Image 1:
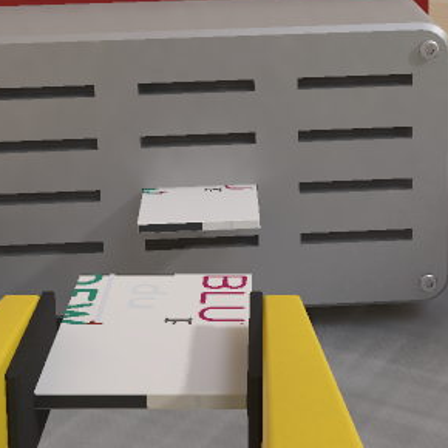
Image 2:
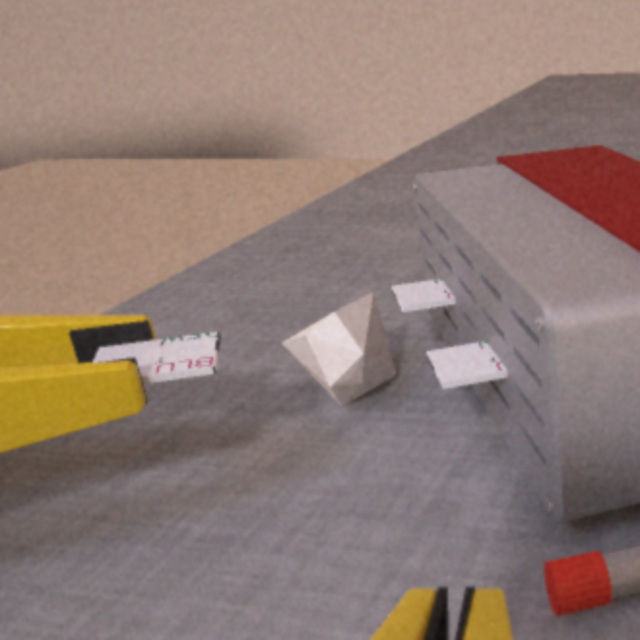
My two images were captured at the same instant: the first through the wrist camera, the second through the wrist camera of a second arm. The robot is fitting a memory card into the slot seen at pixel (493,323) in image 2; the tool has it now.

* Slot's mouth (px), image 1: [198, 140]
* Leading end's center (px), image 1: [166, 280]
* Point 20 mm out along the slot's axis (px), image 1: [196, 171]
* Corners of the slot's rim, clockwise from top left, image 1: [139, 136], [255, 132], [256, 143], [140, 148]
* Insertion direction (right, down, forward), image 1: [-0.04, -0.19, 0.98]
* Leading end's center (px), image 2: [217, 351]
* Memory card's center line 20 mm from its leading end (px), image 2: [140, 362]
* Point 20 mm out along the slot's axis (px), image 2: [427, 334]
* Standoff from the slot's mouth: 77.8 mm
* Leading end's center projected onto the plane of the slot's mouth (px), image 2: [489, 307]
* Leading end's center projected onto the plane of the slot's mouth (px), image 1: [182, 121]

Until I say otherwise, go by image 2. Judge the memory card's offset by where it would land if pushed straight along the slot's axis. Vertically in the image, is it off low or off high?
High

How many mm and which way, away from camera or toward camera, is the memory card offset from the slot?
1.3 mm away from the camera.

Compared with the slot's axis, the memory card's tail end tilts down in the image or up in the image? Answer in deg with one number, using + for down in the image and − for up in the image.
-1

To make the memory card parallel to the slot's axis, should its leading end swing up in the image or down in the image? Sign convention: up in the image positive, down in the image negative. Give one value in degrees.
1
